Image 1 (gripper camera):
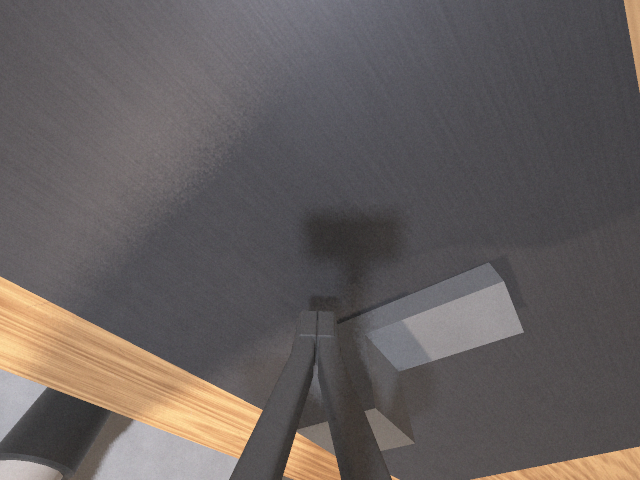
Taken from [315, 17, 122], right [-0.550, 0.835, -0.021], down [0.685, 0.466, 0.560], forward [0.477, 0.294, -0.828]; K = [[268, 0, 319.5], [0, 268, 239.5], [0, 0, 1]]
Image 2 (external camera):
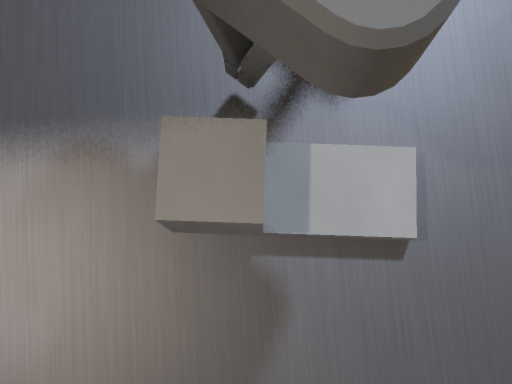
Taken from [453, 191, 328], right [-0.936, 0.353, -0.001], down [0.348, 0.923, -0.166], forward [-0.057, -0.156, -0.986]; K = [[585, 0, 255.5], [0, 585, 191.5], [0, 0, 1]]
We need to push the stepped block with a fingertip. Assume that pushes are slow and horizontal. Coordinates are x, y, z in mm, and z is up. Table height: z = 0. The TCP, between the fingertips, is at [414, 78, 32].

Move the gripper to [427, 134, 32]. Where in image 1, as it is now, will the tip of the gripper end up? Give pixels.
[382, 371]

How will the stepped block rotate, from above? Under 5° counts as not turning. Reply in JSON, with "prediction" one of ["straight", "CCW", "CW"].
{"prediction": "CW"}
